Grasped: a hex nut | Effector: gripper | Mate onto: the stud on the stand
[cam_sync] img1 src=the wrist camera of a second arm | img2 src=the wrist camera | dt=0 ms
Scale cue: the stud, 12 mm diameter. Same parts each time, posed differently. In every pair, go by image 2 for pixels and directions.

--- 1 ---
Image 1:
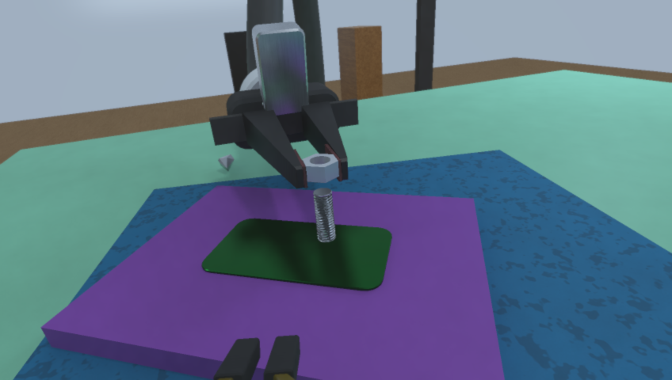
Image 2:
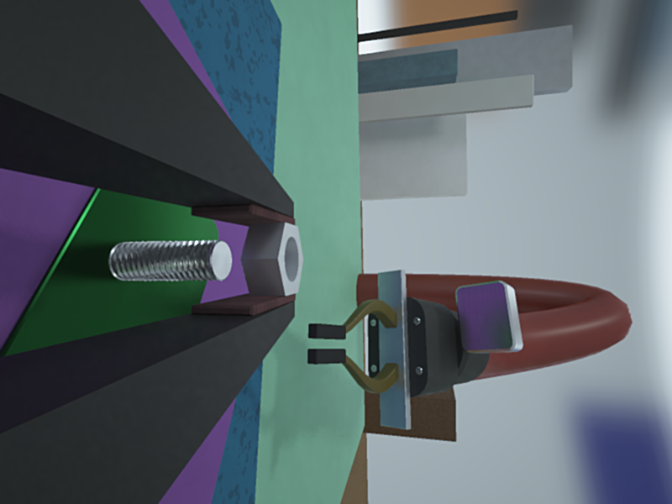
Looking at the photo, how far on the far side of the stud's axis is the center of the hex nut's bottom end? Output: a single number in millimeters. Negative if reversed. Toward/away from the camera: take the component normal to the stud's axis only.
0.2

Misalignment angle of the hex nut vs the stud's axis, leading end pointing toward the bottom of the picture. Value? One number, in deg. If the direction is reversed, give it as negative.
0.1

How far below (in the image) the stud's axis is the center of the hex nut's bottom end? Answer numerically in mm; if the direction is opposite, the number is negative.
-0.1

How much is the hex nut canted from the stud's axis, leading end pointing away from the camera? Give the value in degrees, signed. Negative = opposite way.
-2.0
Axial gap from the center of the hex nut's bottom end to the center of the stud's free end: 10.8 mm

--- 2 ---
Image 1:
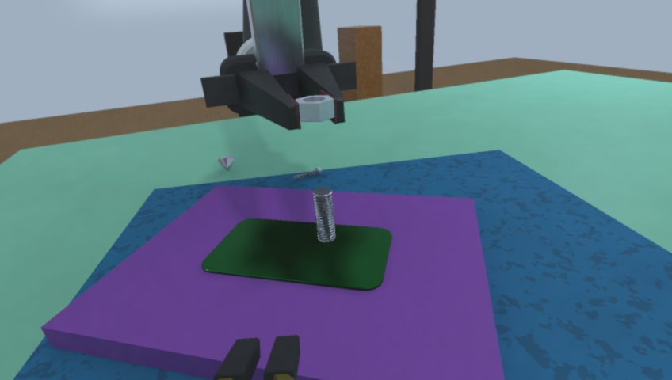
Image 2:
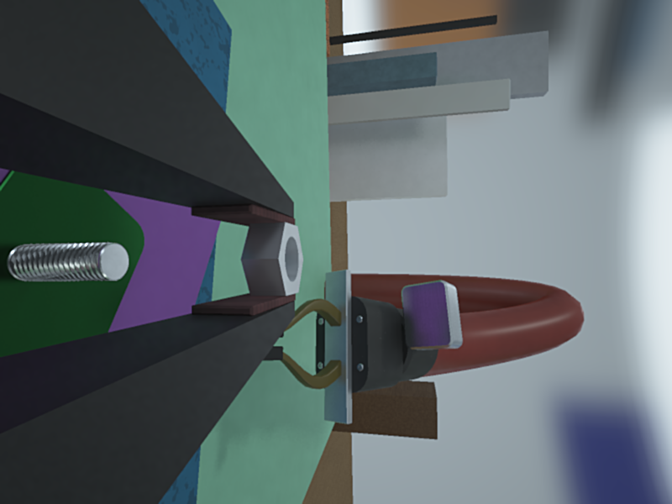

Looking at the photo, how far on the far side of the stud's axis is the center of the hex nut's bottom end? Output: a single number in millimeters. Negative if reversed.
-0.2

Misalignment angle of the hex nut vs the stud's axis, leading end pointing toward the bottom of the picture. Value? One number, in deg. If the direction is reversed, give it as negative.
0.5

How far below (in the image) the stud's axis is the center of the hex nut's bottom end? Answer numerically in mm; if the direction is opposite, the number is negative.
-0.1

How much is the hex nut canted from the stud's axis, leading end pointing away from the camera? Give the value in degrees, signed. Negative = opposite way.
-0.5
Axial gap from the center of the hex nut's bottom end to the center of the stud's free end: 46.5 mm

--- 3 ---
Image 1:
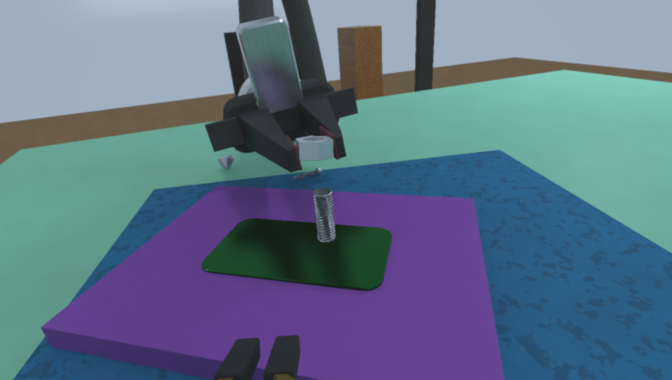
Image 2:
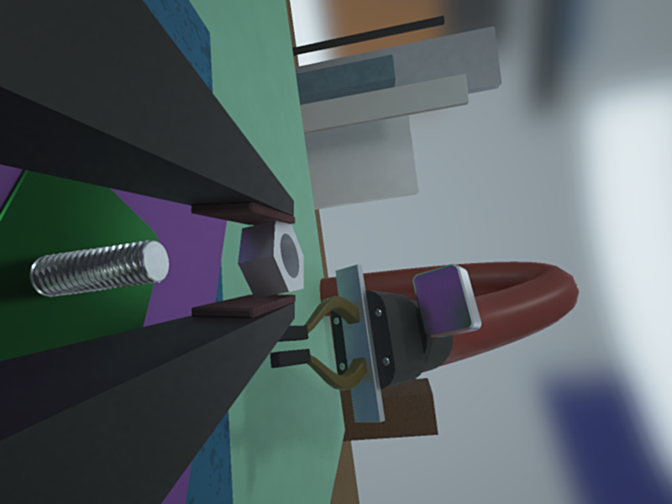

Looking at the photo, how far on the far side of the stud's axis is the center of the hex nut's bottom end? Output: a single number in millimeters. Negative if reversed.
6.3

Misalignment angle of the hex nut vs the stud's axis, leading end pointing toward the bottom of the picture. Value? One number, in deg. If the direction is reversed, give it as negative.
4.6

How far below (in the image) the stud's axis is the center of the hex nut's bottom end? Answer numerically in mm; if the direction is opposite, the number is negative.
4.4

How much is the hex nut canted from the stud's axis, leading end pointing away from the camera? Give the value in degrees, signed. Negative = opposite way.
6.4
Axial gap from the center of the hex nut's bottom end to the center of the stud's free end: 25.9 mm

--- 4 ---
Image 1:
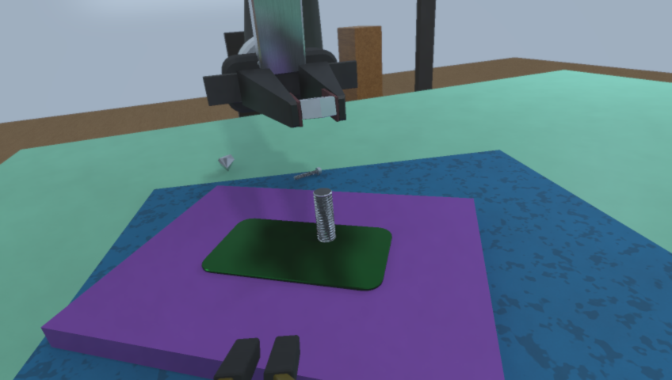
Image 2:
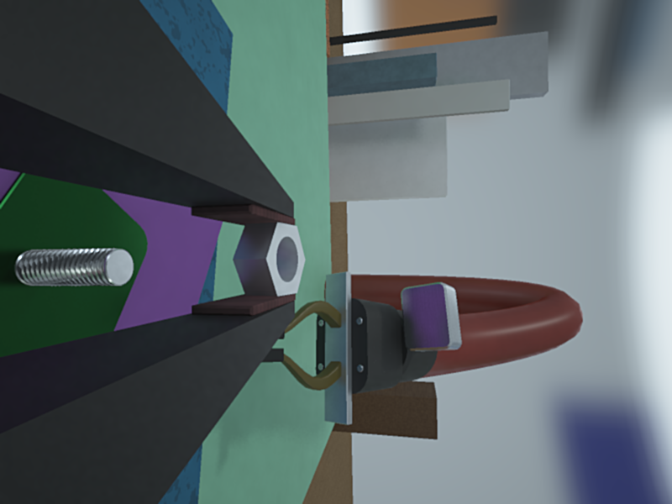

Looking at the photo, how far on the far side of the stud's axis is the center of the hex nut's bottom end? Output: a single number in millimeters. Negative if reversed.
-2.3

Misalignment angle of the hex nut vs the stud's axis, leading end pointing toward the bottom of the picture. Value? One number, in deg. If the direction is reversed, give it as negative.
-0.1

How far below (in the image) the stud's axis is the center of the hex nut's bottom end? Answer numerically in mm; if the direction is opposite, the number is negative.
-1.8

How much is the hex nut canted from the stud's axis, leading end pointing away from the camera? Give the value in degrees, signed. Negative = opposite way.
9.4
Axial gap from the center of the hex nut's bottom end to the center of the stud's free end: 46.2 mm

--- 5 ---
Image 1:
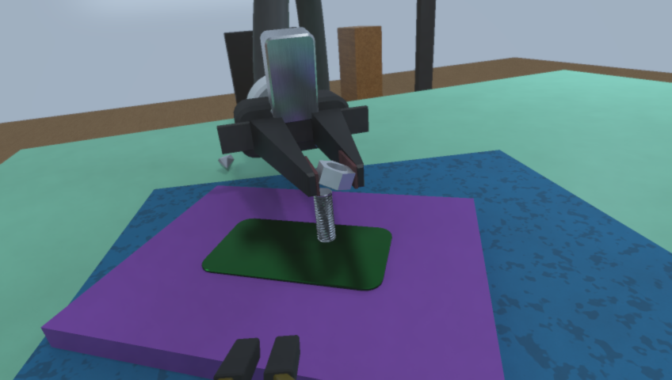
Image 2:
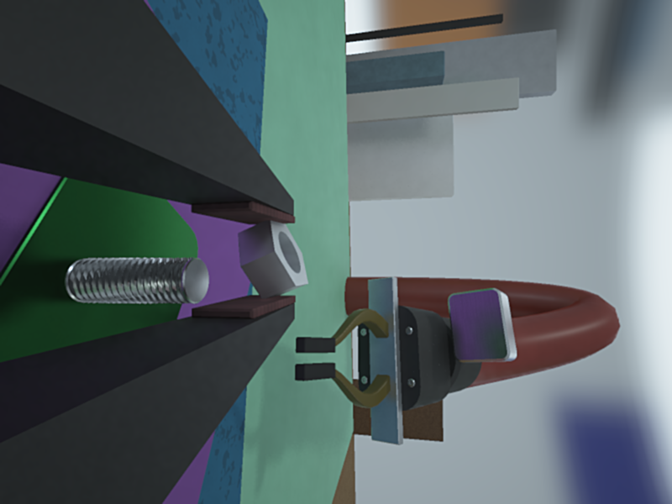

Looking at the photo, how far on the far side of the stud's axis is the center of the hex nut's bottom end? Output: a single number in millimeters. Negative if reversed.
13.1

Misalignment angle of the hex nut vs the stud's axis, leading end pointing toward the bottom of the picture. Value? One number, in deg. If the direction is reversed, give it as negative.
21.7

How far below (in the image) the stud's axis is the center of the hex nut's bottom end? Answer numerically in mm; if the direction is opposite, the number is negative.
-3.7

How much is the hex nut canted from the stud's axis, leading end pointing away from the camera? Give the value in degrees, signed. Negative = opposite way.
1.4
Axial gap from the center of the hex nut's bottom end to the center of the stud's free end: 10.6 mm
